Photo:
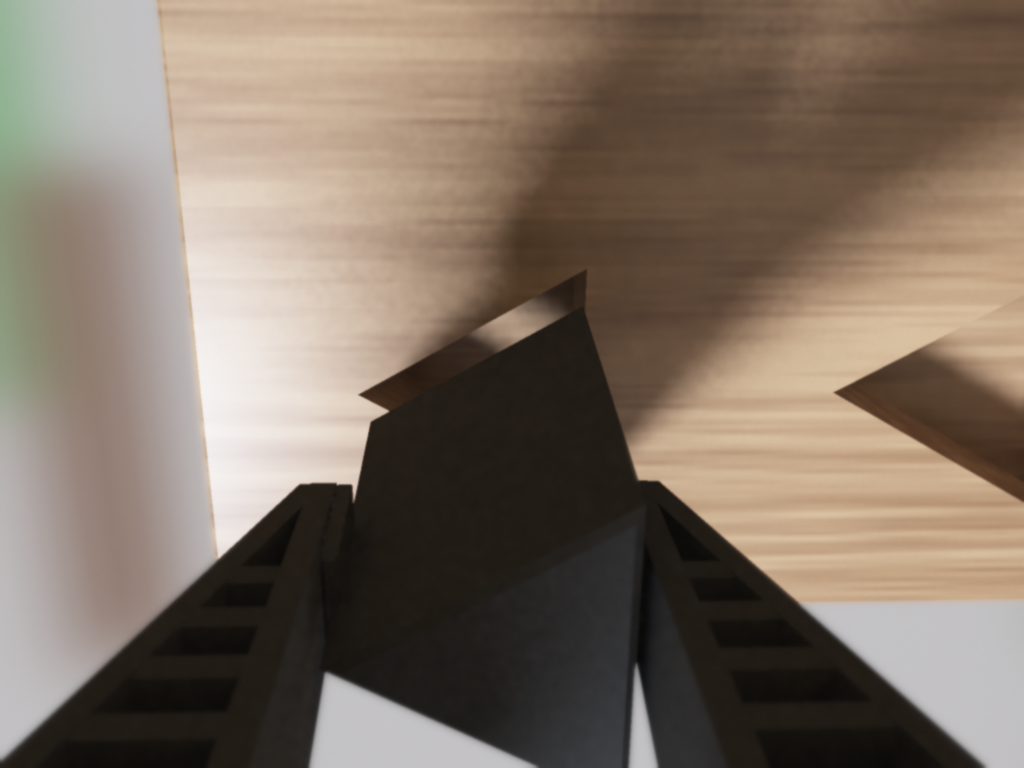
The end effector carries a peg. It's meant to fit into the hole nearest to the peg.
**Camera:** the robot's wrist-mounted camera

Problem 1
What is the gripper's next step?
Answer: It's lined up and straight, so push it straight in.

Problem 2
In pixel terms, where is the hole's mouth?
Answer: (507,394)

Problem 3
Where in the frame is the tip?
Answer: (509,418)

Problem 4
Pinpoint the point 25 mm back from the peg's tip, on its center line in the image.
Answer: (516,496)

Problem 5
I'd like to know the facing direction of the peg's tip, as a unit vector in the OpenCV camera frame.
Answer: [-0.04, -0.37, 0.93]

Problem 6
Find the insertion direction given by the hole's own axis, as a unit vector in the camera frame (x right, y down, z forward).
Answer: [-0.04, -0.37, 0.93]

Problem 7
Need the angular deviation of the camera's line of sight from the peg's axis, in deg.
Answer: 24

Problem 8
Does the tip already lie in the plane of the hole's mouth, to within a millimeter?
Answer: no

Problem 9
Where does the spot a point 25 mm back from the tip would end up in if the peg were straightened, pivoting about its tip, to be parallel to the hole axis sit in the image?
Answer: (516,497)

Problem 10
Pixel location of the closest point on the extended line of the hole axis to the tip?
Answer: (509,413)
